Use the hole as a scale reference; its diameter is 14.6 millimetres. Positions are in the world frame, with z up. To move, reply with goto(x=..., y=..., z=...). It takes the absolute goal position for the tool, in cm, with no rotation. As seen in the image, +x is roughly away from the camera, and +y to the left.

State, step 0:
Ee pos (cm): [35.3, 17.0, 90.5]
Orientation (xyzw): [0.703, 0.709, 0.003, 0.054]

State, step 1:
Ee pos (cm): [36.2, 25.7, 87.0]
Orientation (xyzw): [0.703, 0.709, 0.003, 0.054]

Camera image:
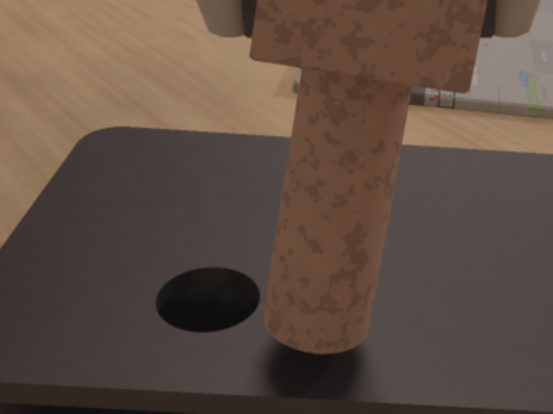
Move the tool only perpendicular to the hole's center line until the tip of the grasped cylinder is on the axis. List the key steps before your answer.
Now at [36.2, 25.7, 87.0]
Move by [0.8, 1.6, 0.0]
x: 36.2 + 0.8 = 37.0
y: 25.7 + 1.6 = 27.3
z: 87.0 + 0.0 = 87.0
=> goto(x=37.0, y=27.3, z=87.0)
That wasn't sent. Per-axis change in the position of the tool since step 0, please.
[0.9, 8.7, -3.5]
